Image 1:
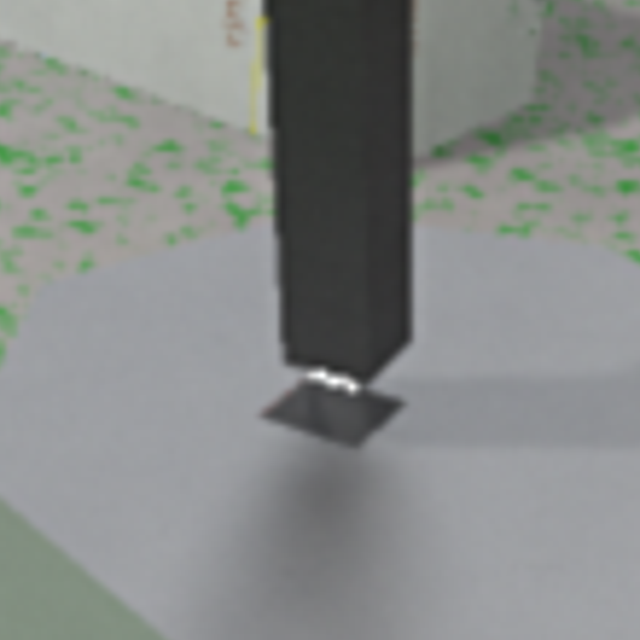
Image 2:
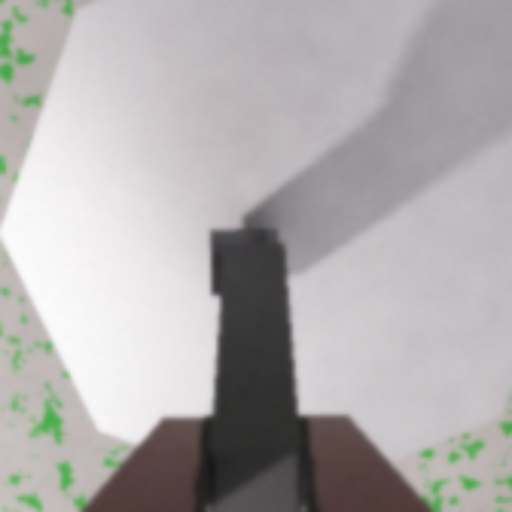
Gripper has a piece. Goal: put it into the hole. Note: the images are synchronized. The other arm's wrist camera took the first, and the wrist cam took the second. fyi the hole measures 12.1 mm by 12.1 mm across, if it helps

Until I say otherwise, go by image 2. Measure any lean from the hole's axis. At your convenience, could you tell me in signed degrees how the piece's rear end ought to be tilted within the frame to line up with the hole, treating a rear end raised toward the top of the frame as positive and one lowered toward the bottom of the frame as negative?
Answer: +5°
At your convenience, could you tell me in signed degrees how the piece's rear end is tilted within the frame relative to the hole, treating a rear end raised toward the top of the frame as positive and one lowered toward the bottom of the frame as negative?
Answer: -5°
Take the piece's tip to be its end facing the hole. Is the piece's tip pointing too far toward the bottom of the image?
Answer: No
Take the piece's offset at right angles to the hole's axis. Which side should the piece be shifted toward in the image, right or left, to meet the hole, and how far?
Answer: Left, 1.3 mm
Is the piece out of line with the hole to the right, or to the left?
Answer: right
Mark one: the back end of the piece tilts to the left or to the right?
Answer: left
